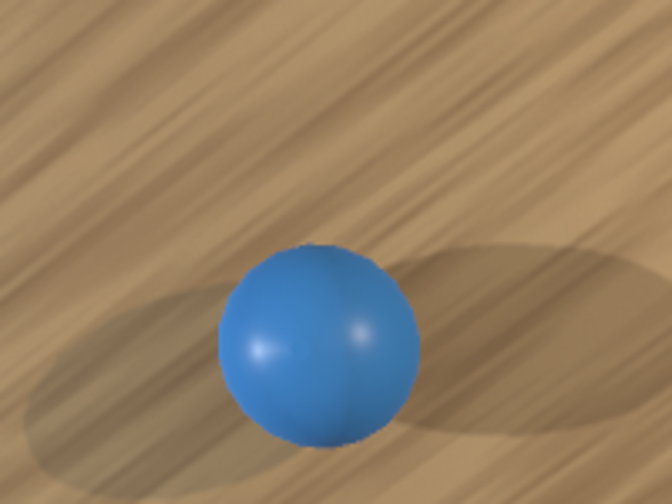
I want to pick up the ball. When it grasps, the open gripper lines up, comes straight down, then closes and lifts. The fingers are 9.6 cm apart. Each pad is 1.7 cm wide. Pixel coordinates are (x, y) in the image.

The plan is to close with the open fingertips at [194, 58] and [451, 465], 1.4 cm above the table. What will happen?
It's held firmly, and lifts cleanly.
